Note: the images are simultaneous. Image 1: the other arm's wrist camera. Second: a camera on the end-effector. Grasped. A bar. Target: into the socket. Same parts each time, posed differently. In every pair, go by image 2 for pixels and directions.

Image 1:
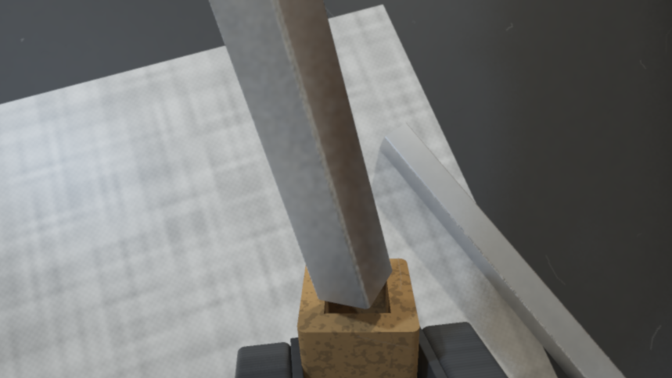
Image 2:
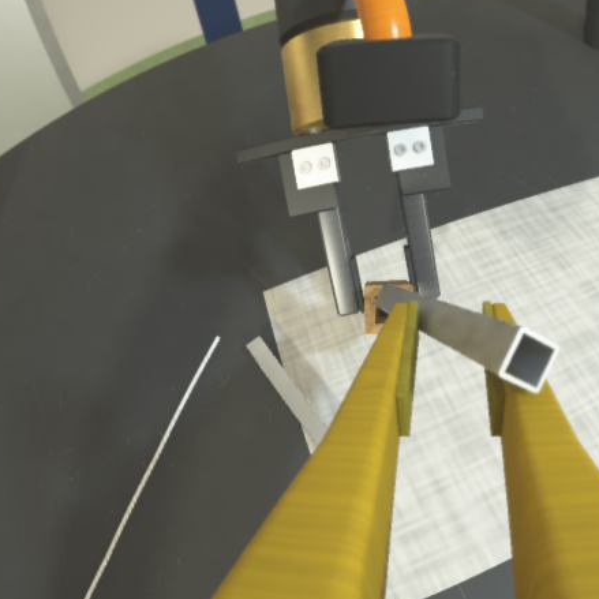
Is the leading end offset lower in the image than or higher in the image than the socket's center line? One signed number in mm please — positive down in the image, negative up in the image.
-5
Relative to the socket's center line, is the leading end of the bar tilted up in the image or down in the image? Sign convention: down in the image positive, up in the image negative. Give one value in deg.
0
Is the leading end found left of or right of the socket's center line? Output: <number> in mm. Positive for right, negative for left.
0
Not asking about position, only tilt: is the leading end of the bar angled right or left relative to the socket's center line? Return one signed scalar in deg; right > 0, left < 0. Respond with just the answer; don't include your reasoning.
-12
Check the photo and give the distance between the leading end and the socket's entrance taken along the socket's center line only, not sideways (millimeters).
6

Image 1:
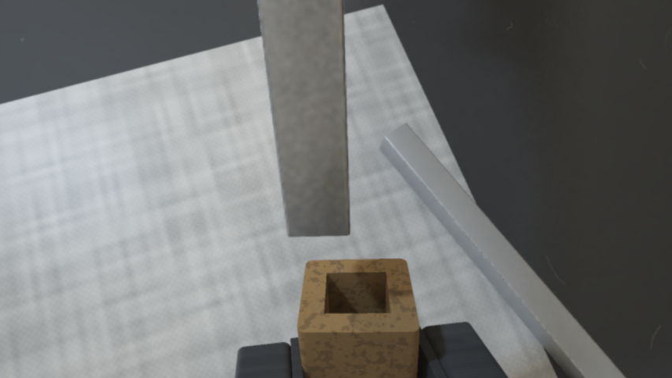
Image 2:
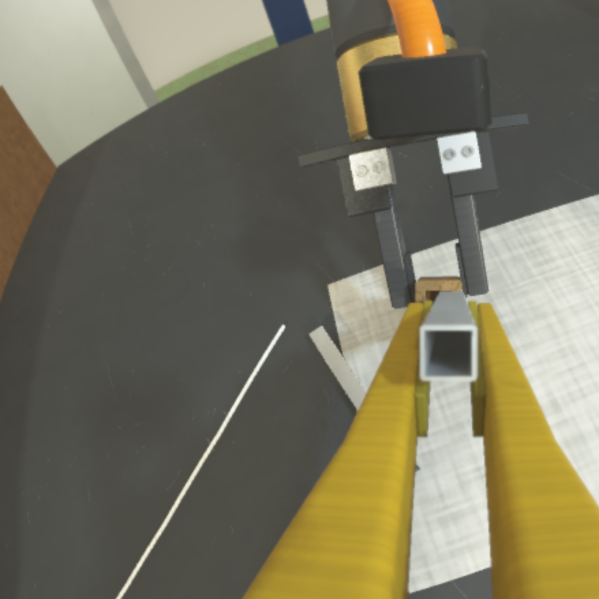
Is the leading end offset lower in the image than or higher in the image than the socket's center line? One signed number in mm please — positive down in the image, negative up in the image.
-2
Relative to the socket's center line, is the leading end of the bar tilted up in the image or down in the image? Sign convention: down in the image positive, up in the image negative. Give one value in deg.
+3
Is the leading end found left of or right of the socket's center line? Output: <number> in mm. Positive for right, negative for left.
+6
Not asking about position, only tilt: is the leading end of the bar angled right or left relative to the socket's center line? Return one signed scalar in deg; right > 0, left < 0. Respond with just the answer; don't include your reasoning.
0
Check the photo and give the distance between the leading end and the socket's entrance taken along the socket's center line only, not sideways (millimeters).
17

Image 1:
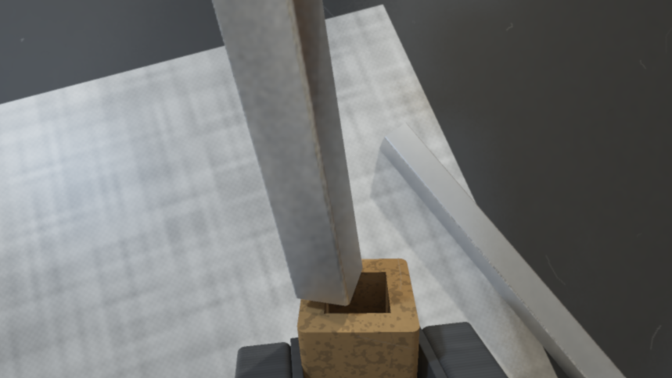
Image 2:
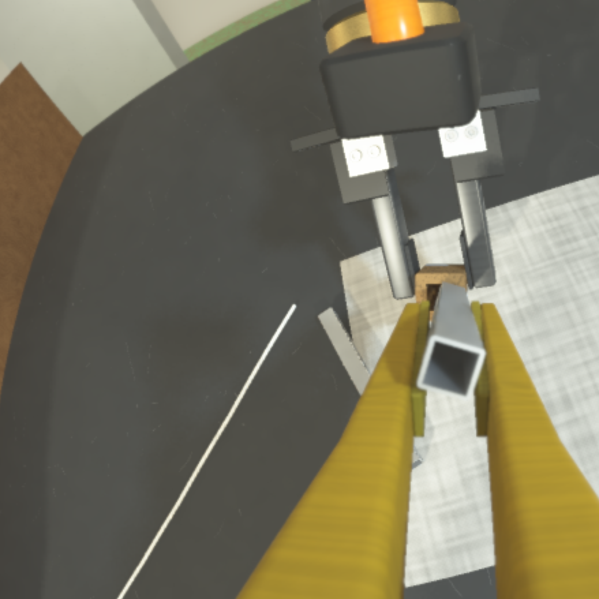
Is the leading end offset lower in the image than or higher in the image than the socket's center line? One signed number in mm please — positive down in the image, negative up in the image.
-2
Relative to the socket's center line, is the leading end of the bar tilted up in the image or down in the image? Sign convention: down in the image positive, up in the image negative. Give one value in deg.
+6
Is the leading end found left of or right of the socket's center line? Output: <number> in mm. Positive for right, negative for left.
+5
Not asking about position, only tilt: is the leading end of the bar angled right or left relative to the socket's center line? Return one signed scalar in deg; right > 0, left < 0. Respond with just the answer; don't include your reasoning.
-5
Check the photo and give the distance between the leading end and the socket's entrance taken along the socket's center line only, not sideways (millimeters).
4

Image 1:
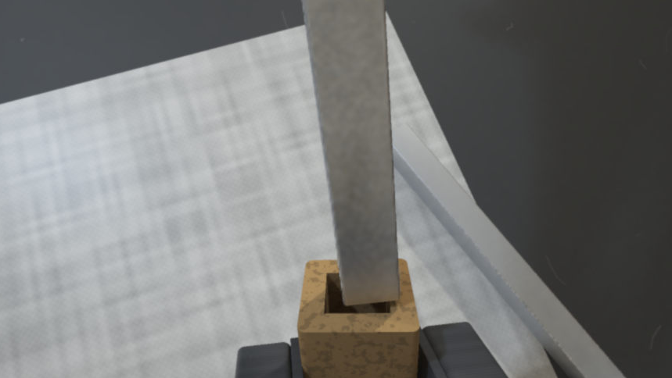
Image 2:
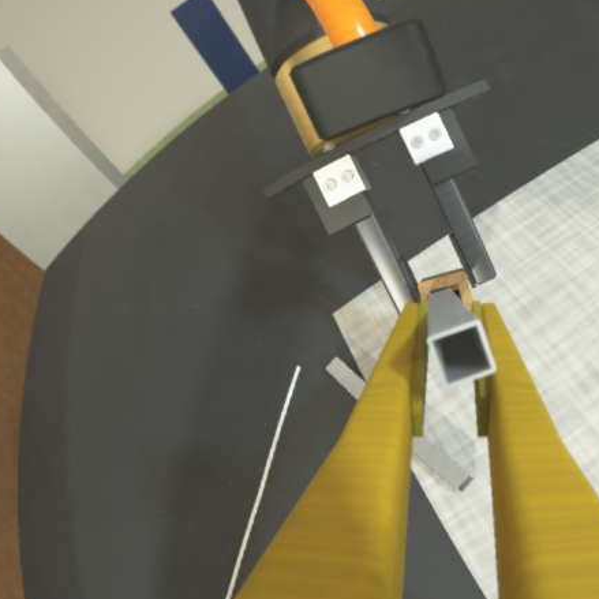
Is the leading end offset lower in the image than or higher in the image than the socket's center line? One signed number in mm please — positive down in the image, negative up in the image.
+1
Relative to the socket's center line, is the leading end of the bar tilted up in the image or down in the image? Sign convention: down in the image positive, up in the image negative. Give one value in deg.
+3
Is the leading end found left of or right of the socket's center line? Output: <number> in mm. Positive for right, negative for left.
-2
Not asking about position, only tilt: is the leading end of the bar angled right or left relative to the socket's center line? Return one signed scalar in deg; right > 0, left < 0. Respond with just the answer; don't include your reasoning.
-3
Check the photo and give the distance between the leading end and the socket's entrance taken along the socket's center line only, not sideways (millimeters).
2

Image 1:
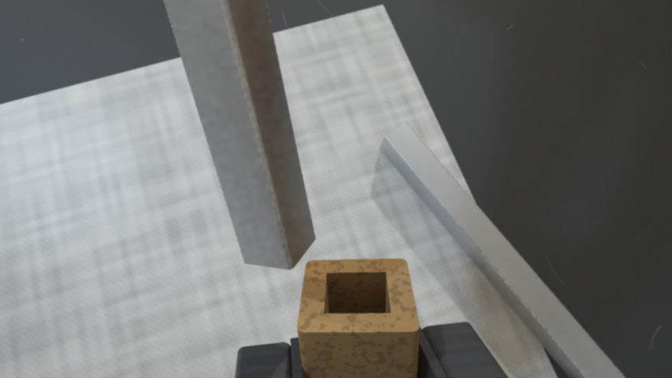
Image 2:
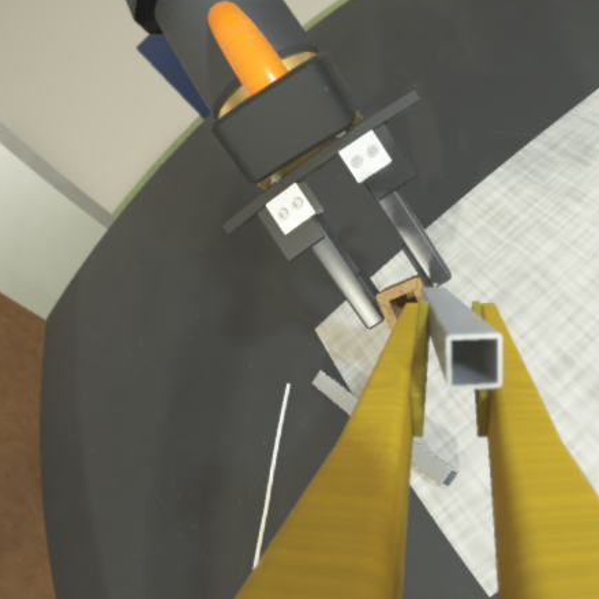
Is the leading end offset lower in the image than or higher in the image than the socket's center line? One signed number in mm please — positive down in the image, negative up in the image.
-5
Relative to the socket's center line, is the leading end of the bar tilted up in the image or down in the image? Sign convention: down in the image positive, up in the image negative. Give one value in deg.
+2
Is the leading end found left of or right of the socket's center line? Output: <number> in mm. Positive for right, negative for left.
+12
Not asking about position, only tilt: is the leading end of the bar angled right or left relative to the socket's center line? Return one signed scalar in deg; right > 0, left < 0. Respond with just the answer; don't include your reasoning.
-6
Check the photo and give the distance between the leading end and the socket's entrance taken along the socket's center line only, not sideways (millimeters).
10
